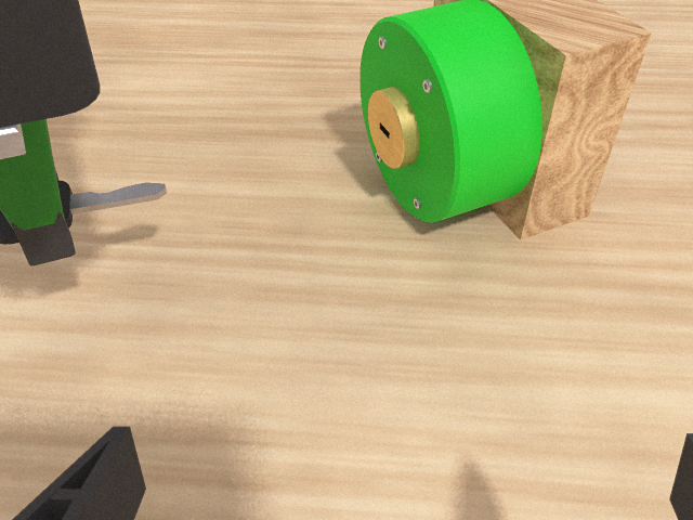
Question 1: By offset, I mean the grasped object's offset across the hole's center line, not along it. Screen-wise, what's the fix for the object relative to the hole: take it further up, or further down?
Take it further down on the screen.

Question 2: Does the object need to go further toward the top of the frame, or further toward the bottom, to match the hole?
Further toward the bottom

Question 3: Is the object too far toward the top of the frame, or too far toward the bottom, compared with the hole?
Too far toward the top

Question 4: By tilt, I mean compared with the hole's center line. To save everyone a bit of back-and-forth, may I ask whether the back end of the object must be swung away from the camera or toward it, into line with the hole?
Toward

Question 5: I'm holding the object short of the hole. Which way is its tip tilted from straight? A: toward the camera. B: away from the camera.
A

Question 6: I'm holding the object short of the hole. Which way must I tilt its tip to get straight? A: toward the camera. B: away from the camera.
B

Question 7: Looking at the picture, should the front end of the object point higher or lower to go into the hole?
higher

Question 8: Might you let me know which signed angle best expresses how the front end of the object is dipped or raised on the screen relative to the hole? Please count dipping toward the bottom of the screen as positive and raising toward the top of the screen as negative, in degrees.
+6°

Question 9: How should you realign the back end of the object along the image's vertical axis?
Tilt it down
